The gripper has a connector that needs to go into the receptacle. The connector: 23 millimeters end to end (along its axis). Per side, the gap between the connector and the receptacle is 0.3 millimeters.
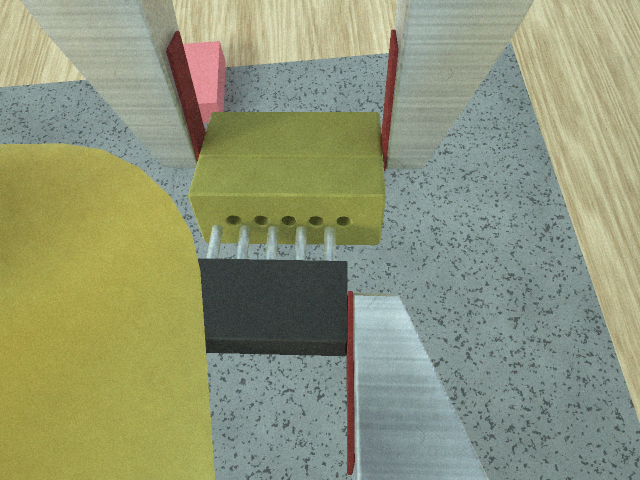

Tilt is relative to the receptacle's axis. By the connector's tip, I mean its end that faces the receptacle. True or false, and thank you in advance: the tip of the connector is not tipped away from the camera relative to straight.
True

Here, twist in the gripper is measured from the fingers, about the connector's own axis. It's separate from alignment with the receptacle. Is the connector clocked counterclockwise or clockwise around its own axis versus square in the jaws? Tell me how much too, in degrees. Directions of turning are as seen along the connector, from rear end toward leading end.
0°

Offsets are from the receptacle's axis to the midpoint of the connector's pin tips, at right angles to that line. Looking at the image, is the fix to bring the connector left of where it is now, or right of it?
The fix is to bring it right.

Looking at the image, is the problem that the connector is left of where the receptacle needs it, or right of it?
It's left of it.

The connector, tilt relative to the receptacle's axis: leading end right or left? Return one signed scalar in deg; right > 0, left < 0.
-1

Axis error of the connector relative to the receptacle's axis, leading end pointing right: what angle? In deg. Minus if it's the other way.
-1

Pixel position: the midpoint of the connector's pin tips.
(273, 229)

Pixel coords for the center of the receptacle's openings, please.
(288, 221)

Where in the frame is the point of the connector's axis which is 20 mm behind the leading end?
(262, 332)

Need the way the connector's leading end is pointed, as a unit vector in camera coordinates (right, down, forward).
[0.03, -0.82, 0.57]

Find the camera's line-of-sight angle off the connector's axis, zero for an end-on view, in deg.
54°

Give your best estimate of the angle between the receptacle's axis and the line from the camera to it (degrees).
50°

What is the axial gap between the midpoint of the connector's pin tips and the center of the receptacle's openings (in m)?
0.0023 m

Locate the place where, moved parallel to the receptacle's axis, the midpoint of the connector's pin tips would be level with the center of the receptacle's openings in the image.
(274, 219)

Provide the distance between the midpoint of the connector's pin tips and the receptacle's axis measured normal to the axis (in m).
0.0026 m
